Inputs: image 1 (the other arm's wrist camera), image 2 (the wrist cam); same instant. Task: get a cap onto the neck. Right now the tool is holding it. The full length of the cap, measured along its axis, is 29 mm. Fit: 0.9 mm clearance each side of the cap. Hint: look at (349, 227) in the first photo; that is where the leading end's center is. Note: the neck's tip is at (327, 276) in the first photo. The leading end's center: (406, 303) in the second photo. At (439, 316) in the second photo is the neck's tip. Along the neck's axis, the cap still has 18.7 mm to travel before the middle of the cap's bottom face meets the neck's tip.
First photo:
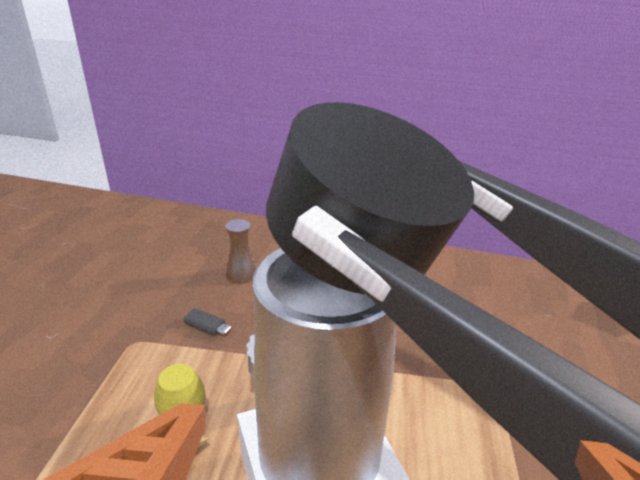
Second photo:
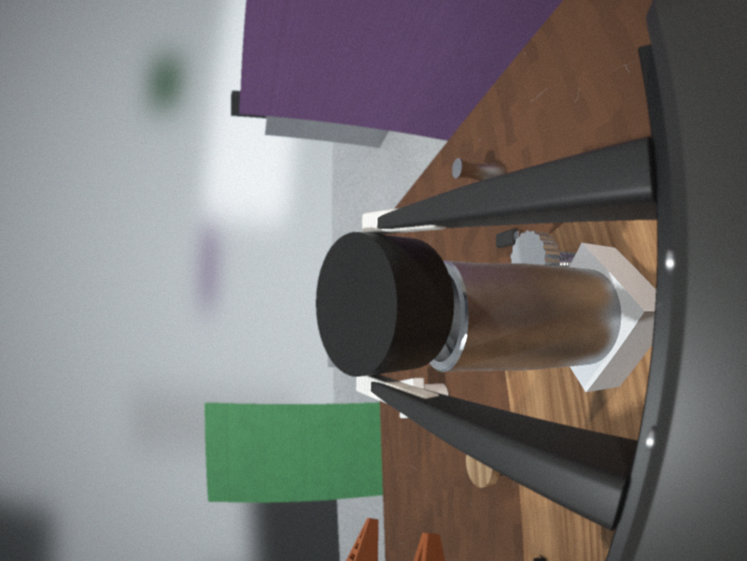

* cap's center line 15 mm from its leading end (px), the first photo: (366, 193)
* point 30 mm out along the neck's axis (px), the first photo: (330, 199)
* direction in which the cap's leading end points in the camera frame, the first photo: [-0.31, 0.69, 0.65]
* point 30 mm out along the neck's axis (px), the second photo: (377, 314)
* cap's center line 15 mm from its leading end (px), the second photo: (379, 304)
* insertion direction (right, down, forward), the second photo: [0.96, 0.05, 0.28]
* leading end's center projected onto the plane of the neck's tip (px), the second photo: (444, 304)
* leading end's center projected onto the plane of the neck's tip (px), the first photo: (346, 272)
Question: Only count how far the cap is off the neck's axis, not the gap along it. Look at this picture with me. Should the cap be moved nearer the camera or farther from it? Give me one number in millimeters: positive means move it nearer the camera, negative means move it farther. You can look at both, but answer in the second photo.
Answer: -5.0 mm
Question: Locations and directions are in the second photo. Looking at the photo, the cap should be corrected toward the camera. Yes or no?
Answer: No
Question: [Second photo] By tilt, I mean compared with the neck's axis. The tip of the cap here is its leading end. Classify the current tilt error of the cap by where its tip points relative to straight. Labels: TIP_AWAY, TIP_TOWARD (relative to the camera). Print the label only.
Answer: TIP_AWAY
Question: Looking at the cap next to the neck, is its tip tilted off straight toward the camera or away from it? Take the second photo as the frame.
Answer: Its tip is tilted off away from the camera.
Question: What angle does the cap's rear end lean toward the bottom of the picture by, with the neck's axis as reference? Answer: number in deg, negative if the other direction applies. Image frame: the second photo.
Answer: 2.3
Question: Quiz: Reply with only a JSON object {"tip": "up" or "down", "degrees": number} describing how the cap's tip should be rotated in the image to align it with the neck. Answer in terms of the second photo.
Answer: {"tip": "down", "degrees": 2.3}
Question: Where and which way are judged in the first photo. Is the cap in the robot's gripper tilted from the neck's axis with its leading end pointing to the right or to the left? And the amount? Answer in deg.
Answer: left, 17.2°
